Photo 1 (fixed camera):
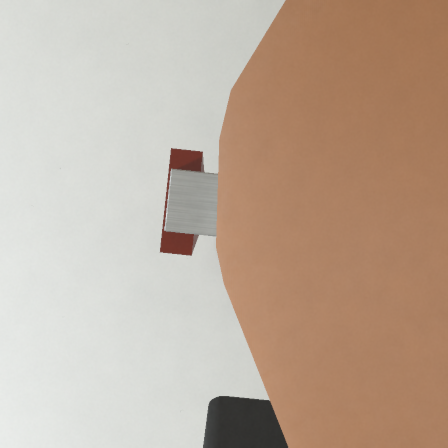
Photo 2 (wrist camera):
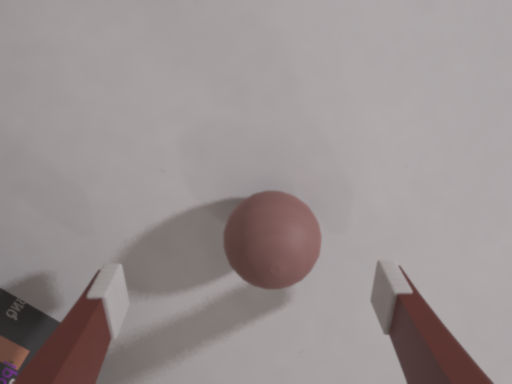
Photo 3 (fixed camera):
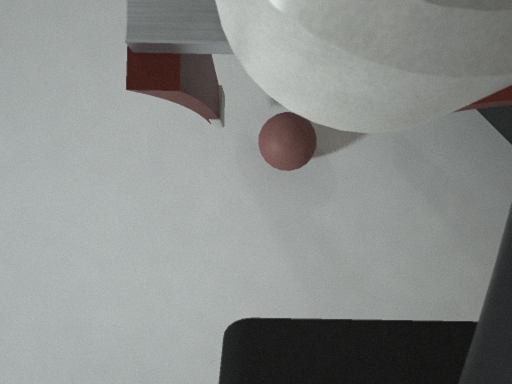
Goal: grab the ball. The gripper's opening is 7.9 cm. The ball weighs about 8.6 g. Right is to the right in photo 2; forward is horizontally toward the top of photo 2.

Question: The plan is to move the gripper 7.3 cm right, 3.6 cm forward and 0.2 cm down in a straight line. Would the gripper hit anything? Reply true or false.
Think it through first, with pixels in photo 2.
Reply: Path of the gripper's tip: (250, 282) to (505, 177)
Height above the table: 1.8 cm to 1.6 cm
After 3.6 cm, a finger hits the ball at (224, 249).
Answer: true
